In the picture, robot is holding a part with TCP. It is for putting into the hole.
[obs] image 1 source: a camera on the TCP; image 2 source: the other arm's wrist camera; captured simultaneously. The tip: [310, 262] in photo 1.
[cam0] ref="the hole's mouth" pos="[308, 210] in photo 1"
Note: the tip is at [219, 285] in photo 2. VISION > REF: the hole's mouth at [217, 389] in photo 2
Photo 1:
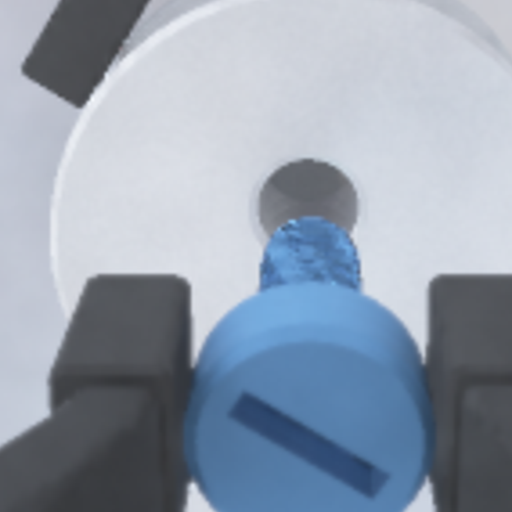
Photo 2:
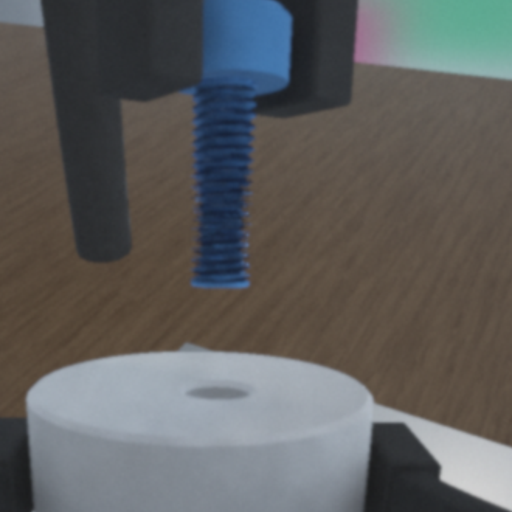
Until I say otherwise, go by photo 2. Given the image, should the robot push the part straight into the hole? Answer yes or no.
Yes. It's lined up and straight, so guide it straight in.
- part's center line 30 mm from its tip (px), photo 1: [309, 392]
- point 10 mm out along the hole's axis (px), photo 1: [308, 240]
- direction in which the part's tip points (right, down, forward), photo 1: [0.01, -0.35, 0.94]
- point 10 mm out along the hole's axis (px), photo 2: [218, 331]
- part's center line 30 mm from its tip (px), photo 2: [224, 83]
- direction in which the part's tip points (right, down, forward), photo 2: [-0.01, 0.96, 0.28]
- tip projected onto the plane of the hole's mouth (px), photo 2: [217, 389]
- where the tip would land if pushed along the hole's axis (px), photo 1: [310, 206]

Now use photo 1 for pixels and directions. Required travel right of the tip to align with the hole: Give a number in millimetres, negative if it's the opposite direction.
-0.2
